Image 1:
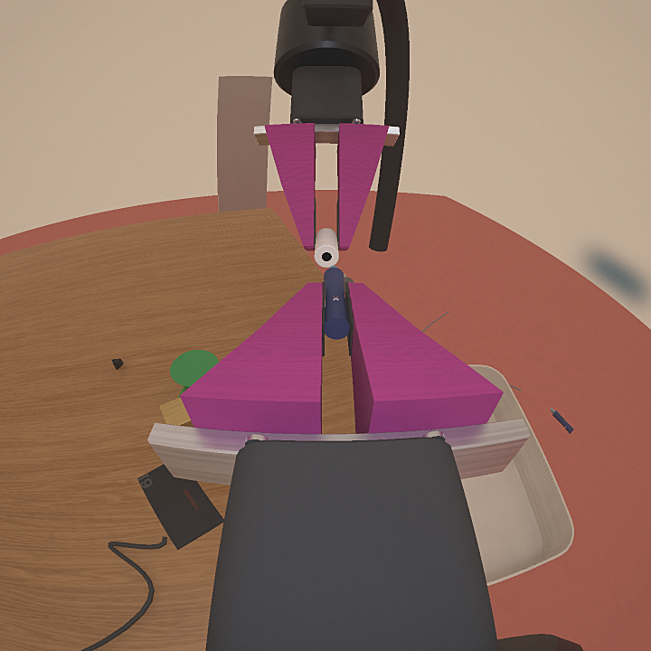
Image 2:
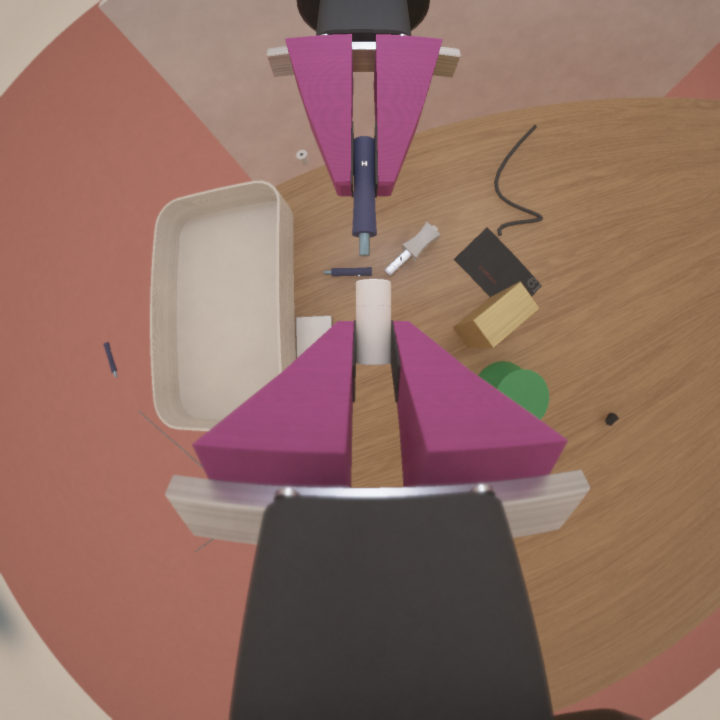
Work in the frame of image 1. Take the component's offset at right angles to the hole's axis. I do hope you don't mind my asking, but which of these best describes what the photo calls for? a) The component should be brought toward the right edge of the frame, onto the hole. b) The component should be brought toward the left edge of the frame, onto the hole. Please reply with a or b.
b
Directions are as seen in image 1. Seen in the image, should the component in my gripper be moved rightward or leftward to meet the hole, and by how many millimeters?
Leftward, 3 mm
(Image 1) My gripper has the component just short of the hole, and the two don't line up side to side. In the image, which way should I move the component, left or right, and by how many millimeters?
Left, 3 mm
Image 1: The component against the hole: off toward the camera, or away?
away
